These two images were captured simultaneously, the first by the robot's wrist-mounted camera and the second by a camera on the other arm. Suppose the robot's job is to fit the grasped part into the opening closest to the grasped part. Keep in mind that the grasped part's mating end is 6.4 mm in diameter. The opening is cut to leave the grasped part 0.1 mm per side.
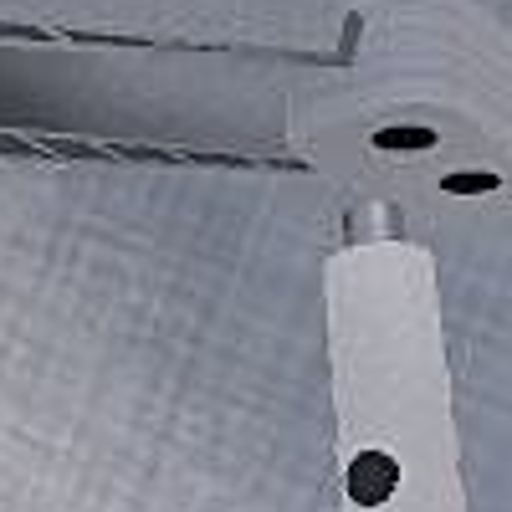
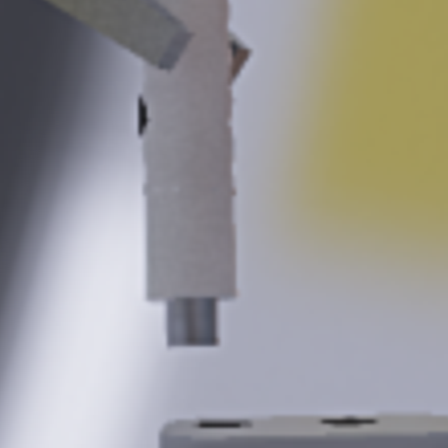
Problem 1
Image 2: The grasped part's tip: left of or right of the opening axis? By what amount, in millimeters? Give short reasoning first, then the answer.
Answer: Tip at (192, 347), opening at (222, 424)
Gap along the axis ≈ 9.4 mm
Pushed straight in, it lands at (192, 426)
Its miss has a component of 30.2 px left
Scale that way ≈ 8.27 px/mm
Offset = 30.2 / 8.27 = 3.7 mm
Final answer: 3.7 mm left
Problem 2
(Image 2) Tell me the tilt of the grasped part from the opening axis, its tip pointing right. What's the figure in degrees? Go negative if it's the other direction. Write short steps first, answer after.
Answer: Tip at (192, 347)
30 mm back along its center line: (187, 107)
If it were straight, that would be at (192, 102)
The difference has a component of 5.3 px left
At about 7.92 px/mm, that's 5.3 / 7.92 = 0.7 mm
Its tail end leans asin(0.7 / 30) = 1° that way, so its tip points right
Final answer: +1
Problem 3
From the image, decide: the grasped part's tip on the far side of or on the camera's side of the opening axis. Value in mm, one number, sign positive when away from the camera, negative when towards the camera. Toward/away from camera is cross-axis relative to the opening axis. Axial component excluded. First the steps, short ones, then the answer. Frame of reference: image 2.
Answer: Image 2: tip at (192, 347), opening at (222, 424)
Image 1: tip at (372, 213), opening at (405, 138)
Let g be the gap along the axis, d the offset away from image 2's camera, and s the offset to the right in image 2
s ≈ -3.6 mm
In image 2 it looks 9.1 mm out along the axis: 0.99 g + 0.11 d = 9.1
In image 1 it looks -3.6 mm across the axis (right is positive): 0.87 d + 0.48 s = -3.6
Solving: g = 9.4 mm, d = -2.2 mm
Final answer: -2.2
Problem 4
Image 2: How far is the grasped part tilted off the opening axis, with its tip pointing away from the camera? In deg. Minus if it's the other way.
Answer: -6
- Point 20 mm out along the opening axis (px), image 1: (411, 316)
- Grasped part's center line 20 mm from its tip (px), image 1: (392, 398)
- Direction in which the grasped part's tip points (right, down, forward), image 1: [-0.09, -0.86, 0.51]
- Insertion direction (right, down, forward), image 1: [-0.02, -0.89, 0.45]
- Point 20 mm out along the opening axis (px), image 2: (222, 258)
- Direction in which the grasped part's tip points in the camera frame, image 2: [0.04, 0.97, -0.26]
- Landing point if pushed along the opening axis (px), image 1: (370, 132)
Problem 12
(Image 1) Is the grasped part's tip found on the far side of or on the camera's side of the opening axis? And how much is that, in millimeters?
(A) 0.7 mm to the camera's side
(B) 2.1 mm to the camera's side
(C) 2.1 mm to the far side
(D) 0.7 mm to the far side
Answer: B
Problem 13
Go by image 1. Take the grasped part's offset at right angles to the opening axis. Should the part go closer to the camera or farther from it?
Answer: Farther
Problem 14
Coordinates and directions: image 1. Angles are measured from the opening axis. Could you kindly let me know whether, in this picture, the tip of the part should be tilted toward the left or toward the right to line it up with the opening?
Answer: The tip should be tilted toward the right.
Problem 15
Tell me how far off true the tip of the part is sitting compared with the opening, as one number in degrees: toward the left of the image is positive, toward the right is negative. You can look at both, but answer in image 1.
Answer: 4°
